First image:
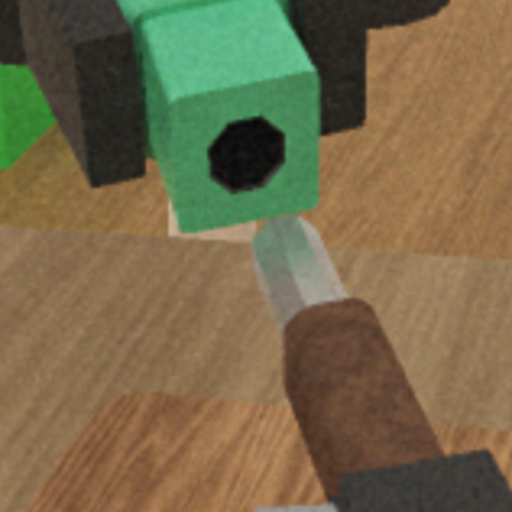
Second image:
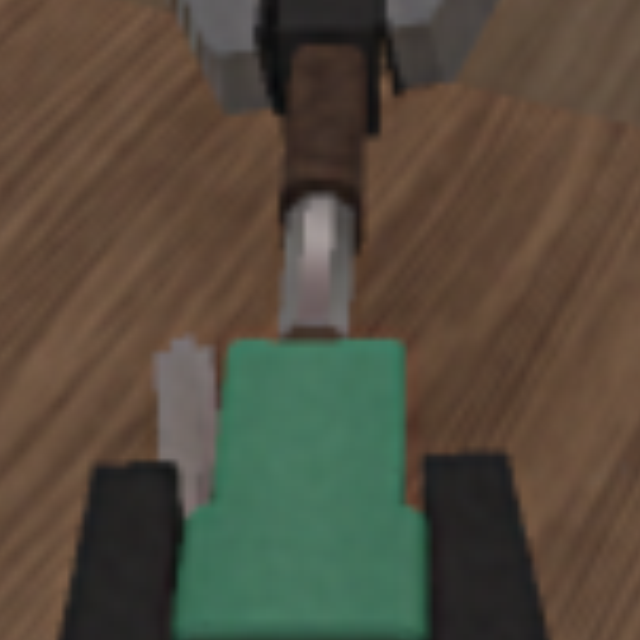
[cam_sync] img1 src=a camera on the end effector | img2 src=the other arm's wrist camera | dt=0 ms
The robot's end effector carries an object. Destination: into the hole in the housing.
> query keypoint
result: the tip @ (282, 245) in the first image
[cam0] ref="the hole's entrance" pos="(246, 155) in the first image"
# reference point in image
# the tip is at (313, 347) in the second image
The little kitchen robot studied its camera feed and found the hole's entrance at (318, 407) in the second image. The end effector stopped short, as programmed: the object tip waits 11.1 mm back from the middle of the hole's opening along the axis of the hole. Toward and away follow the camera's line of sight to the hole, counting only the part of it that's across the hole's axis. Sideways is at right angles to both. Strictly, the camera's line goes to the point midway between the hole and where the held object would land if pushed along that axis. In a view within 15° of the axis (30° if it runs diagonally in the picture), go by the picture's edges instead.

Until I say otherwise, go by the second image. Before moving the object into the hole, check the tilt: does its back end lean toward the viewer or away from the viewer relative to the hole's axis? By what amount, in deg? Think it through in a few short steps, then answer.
Tip at (313, 347)
50 mm back along its center line: (332, 33)
If it were straight, that would be at (332, 33)
The difference has a component of 0.0 px away from the viewer
At about 8.3 px/mm, that's 0.0 / 8.3 = 0.0 mm
Its back end leans asin(0.0 / 50) = 0° that way
So: 0 deg
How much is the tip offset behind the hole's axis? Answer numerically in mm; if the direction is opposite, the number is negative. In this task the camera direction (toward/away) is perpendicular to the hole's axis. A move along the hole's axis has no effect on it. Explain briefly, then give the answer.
The second image: tip at (313, 347), hole at (318, 407)
The first image: tip at (282, 245), hole at (246, 155)
Let g be the gap along the axis, d the offset away from the second image's camera, and s the offset to the right in the second image
s ≈ -0.6 mm
In the second image it looks 4.9 mm out along the axis: 0.67 g - 0.74 d = 4.9
In the first image it looks 8.3 mm out along the axis: 0.48 g + 0.85 d - 0.23 s = 8.3
Solving: g = 11.0 mm, d = 3.4 mm
So: 3.4
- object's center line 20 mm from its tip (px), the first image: (336, 370)
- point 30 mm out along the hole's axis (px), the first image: (322, 329)
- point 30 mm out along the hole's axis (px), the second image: (330, 183)
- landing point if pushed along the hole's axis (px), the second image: (308, 438)
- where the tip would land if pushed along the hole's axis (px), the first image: (257, 186)
